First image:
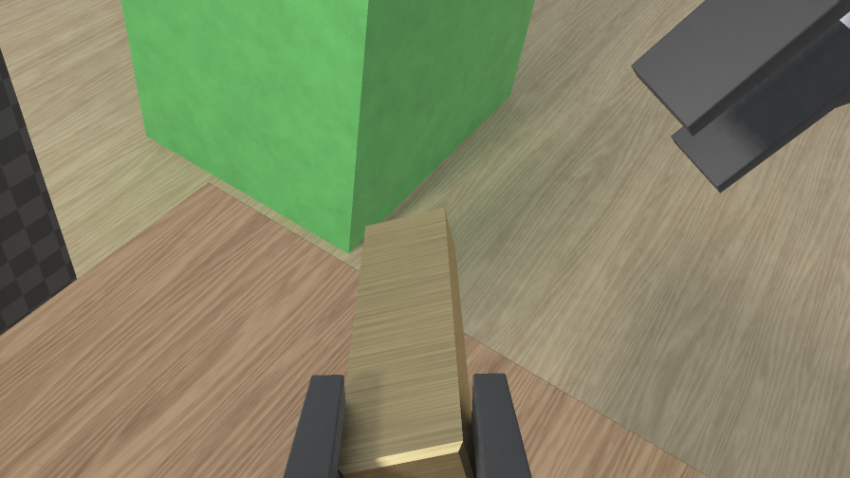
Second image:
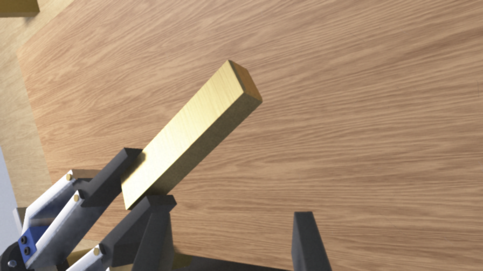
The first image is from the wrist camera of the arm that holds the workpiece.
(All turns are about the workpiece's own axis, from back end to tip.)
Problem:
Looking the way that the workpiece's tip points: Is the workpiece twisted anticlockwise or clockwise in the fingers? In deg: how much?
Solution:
anticlockwise, 14 degrees
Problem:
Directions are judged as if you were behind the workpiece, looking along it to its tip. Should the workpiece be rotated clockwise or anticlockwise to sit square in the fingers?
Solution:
clockwise
